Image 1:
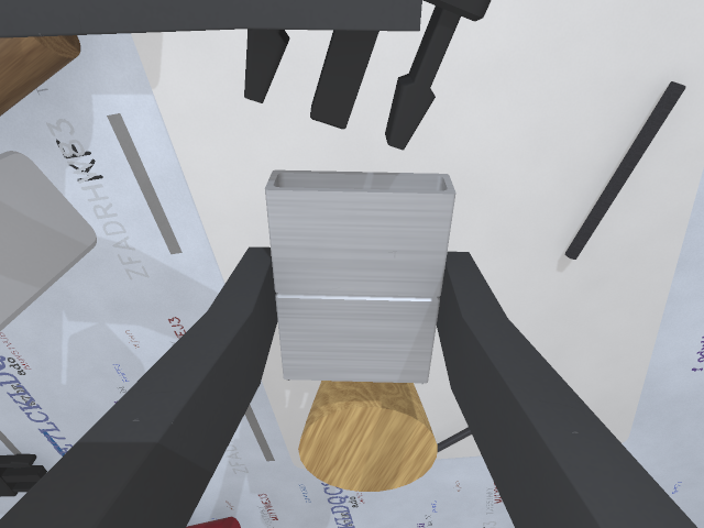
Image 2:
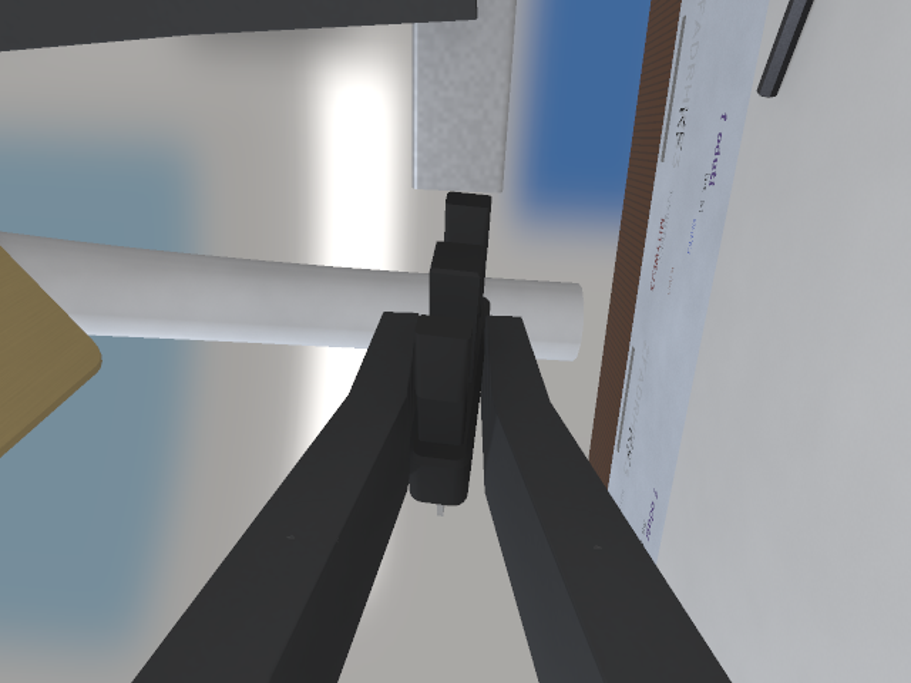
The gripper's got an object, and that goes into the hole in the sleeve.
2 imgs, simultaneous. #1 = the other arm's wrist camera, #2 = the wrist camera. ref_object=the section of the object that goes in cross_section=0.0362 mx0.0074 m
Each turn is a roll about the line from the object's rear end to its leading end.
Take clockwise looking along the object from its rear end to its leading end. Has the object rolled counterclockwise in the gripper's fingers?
yes
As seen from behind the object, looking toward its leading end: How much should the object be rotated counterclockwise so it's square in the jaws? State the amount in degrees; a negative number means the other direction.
-6
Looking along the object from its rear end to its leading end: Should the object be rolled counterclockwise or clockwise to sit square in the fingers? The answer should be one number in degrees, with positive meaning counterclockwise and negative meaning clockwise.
-6
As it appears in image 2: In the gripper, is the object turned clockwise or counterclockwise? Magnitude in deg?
6 deg clockwise
